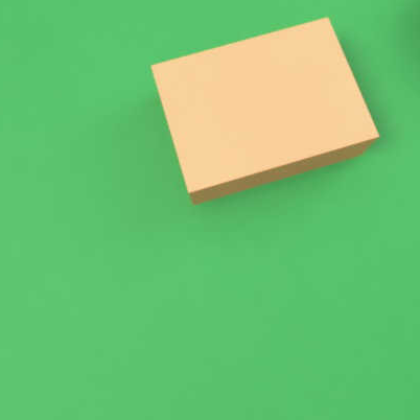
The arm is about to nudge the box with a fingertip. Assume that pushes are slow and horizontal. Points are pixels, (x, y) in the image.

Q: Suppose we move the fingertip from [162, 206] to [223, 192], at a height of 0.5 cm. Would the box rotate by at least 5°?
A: Yes.
